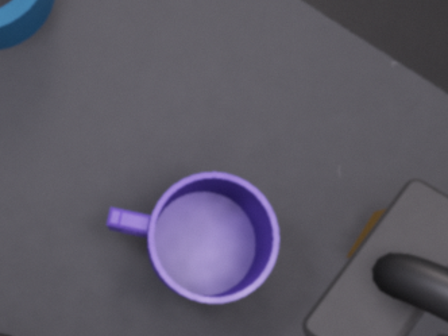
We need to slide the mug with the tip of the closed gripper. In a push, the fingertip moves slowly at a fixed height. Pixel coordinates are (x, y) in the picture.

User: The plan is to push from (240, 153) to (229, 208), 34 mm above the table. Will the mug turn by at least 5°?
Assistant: Yes.
